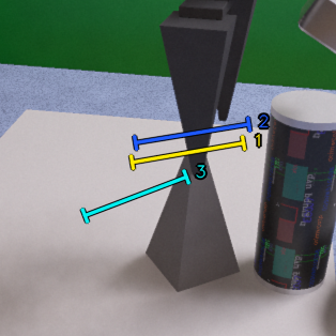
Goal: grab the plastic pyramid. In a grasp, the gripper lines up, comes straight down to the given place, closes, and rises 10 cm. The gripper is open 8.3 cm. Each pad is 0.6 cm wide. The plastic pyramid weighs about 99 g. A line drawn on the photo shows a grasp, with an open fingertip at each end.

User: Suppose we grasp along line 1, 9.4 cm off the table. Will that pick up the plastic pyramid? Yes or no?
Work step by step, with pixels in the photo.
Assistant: Open fingertips: (132, 162) and (243, 143)
Way in: clear.
The fingers overlap it by 1.1 cm from their tips.
Width at the pads: 1.0 cm
Once gripped, the pads press on it about 15° from head-on.
Weight: about 99 g
Center of mass: (192, 231), 0.3 cm horizontally from the middle of where it's gripped
The pads can hold that.
Answer: Yes
